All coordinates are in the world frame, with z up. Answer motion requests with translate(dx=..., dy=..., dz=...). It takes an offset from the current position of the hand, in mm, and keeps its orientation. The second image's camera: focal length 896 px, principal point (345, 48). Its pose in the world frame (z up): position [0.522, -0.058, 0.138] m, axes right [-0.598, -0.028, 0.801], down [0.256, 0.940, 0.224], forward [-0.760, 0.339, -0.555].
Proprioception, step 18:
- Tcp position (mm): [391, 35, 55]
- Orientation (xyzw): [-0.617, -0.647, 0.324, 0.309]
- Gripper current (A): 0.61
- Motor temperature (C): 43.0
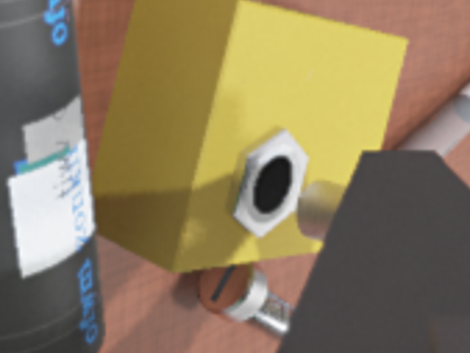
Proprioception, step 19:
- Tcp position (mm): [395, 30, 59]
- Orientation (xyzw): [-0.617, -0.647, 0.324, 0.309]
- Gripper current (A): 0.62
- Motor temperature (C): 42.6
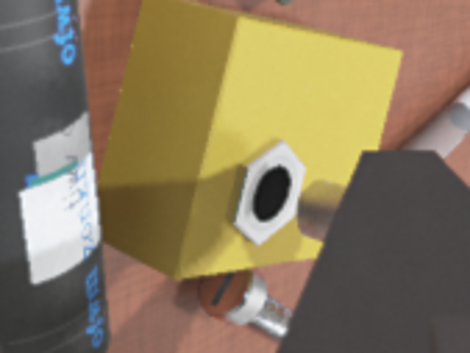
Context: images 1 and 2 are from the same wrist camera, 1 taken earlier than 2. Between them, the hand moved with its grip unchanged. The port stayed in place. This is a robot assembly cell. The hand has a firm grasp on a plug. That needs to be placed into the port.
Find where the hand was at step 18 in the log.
[391, 35, 55]
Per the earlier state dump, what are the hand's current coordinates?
[395, 30, 59]
